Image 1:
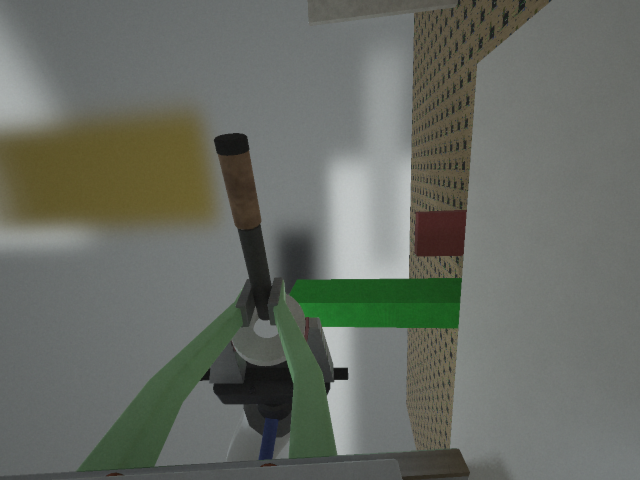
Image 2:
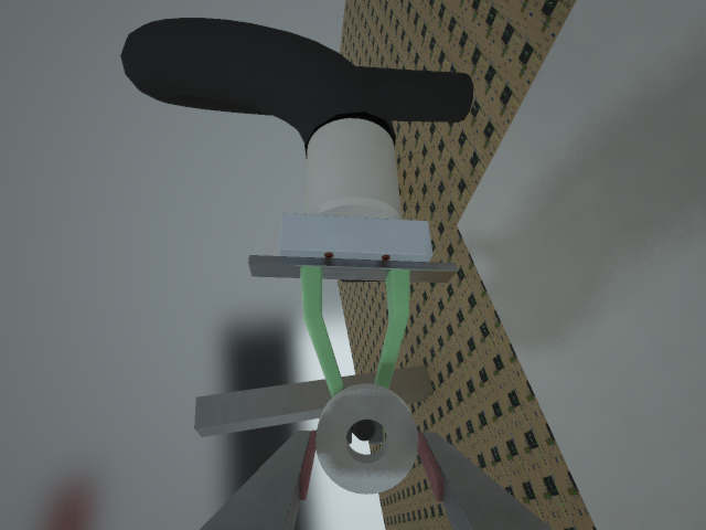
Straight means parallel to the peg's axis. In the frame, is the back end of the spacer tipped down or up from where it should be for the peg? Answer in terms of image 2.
down
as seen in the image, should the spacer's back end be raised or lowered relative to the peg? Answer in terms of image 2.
it should be raised.
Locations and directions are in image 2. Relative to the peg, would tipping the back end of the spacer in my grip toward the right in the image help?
Yes
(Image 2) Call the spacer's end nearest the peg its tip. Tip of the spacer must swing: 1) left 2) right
1
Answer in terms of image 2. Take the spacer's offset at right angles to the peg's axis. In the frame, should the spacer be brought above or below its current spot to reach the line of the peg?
Above
